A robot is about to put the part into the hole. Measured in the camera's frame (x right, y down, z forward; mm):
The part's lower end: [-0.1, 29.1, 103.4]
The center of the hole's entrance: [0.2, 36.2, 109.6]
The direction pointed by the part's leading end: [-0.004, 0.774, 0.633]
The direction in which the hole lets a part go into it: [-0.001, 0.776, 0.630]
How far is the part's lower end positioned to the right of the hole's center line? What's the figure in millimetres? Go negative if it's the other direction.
0
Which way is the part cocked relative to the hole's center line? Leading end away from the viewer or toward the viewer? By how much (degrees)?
0.2° away
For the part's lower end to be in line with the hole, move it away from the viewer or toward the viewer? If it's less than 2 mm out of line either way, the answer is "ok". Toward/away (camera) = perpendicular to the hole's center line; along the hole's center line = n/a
ok
